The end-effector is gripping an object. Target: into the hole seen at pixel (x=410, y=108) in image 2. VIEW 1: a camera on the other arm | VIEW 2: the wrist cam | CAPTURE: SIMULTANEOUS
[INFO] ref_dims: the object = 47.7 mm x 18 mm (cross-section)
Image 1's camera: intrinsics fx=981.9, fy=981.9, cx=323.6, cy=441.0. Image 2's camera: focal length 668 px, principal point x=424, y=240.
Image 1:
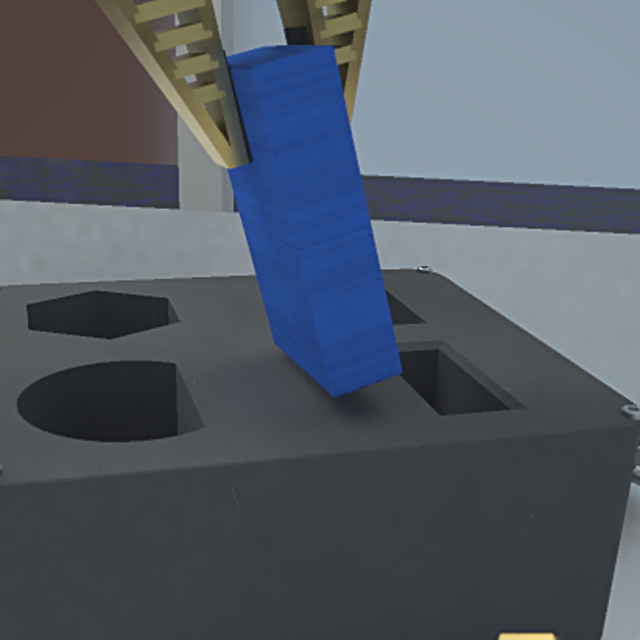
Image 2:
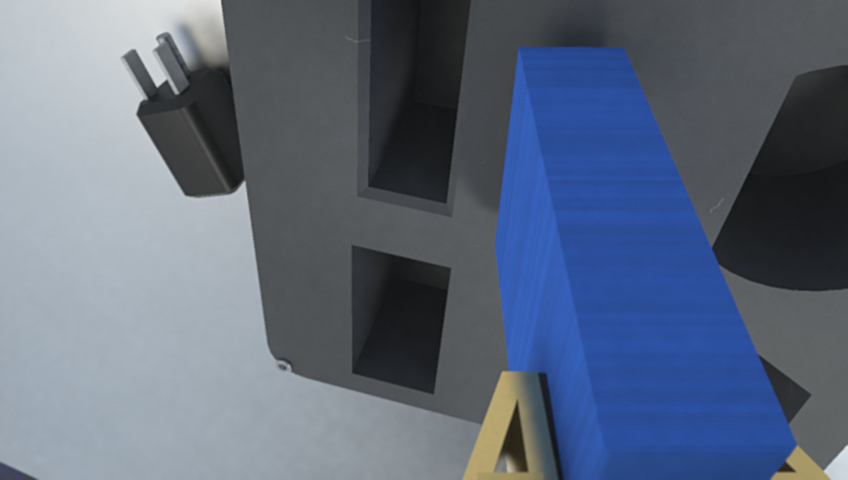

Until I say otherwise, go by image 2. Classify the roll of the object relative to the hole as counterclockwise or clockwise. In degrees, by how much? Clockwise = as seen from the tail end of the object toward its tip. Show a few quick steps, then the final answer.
Across its tip, its midline runs from x=508, y=156 to x=593, y=156
Matched to the hole, that would run from x=508, y=154 to x=592, y=158
So it's rolled about 3° counterclockwise
Answer: Counterclockwise, 3°
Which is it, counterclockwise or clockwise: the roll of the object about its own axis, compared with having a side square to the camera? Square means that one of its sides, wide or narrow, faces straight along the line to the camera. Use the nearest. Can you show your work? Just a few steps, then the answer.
Across its tip, its midline runs from x=508, y=156 to x=593, y=156
Square to the camera, that would run from x=509, y=166 to x=593, y=145
So it's rolled about 18° clockwise
Answer: Clockwise
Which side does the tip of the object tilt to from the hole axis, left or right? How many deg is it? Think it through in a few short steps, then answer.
Tip at x=550, y=156
50 mm back along its center line: x=599, y=371
If it were straight, that would be at x=510, y=348
The difference has a component of 93.2 px right
At about 7.05 px/mm, that's 93.2 / 7.05 = 13.2 mm
Its tail end leans asin(13.2 / 50) = 15° that way, so its tip points left
Answer: Left, 15°
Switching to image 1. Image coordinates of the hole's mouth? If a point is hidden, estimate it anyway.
x=442, y=374
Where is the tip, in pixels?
x=334, y=358
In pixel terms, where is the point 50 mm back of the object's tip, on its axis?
x=287, y=165
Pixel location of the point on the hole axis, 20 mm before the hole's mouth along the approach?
x=448, y=301
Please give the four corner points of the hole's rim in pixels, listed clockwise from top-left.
x=377, y=346, x=439, y=342, x=516, y=405, x=444, y=412
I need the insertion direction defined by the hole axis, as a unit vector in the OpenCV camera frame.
[-0.04, 0.91, 0.42]
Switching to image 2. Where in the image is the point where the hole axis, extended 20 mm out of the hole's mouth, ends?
x=382, y=161
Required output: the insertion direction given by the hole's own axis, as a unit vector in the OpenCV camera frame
[0.25, -0.64, 0.73]
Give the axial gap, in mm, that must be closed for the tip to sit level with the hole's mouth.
6.2 mm
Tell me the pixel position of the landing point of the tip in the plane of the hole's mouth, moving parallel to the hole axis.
x=554, y=139
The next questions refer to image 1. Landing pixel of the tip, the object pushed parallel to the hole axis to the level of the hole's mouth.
x=333, y=381
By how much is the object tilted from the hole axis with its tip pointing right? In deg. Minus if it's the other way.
15
